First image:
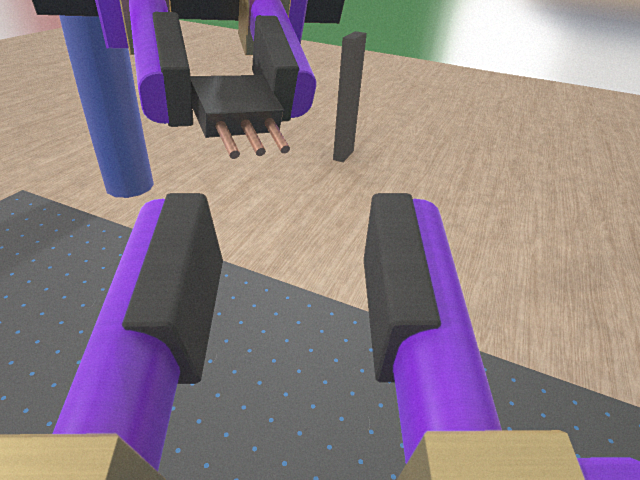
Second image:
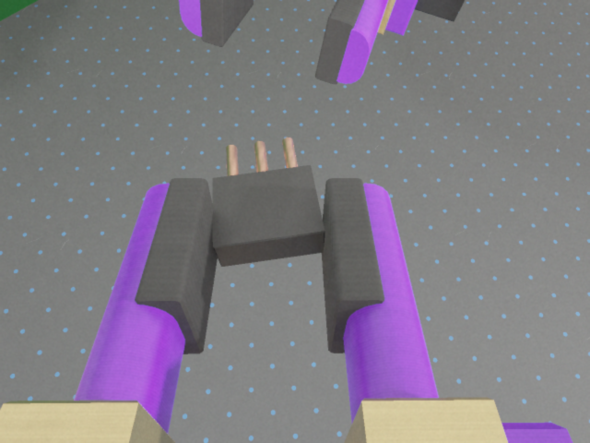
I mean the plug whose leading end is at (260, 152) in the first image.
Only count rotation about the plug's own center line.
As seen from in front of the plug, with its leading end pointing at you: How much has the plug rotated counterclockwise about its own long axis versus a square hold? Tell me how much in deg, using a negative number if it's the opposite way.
-4
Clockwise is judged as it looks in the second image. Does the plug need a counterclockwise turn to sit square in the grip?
no
